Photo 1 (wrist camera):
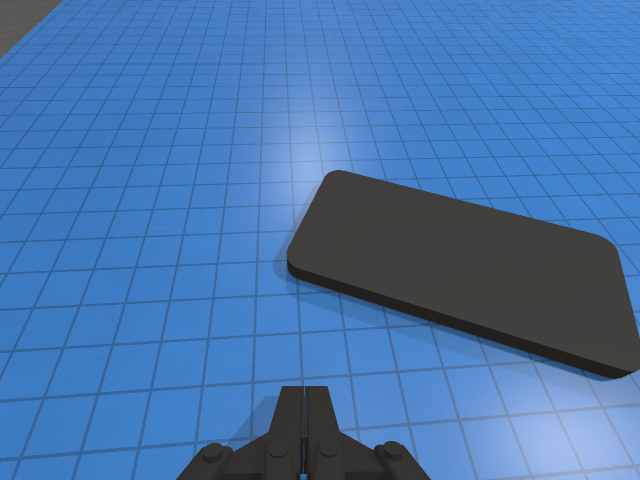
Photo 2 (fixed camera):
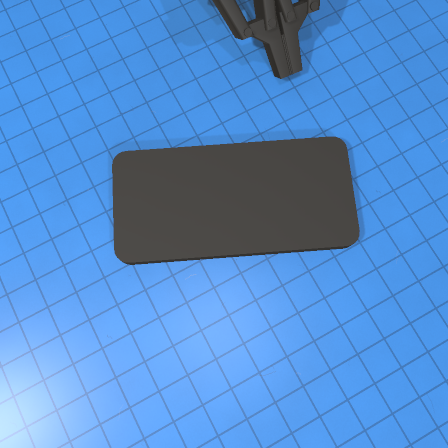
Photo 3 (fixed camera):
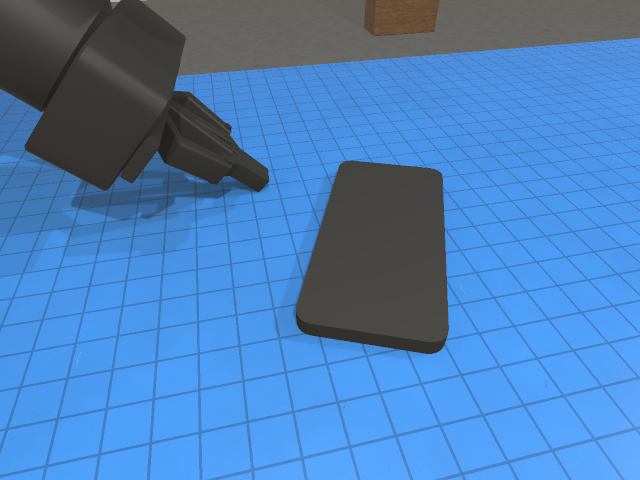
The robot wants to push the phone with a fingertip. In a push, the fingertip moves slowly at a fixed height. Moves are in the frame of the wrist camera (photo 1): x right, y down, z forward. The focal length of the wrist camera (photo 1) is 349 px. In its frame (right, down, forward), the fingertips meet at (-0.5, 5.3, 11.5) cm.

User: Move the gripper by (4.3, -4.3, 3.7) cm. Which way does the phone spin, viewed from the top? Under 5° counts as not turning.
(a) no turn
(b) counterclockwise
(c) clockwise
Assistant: c

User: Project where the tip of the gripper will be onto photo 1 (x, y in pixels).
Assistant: (406, 263)

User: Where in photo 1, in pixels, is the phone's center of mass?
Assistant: (452, 255)

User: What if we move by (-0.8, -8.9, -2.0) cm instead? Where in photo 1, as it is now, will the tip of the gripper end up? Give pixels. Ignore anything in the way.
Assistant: (270, 106)

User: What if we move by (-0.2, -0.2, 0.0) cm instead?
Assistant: (298, 396)
